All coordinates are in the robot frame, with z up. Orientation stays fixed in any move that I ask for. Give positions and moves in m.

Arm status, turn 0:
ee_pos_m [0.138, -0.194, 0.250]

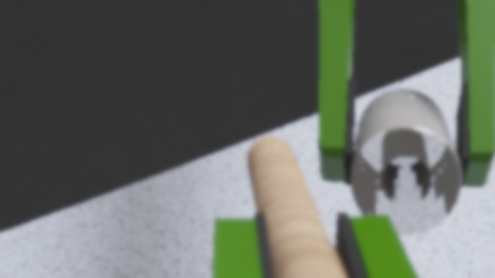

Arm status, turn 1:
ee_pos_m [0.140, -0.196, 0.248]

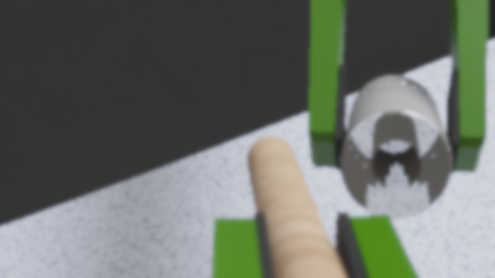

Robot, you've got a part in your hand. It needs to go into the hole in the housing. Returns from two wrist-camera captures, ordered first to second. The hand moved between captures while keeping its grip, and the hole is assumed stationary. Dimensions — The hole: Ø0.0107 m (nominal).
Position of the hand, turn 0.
[0.138, -0.194, 0.250]
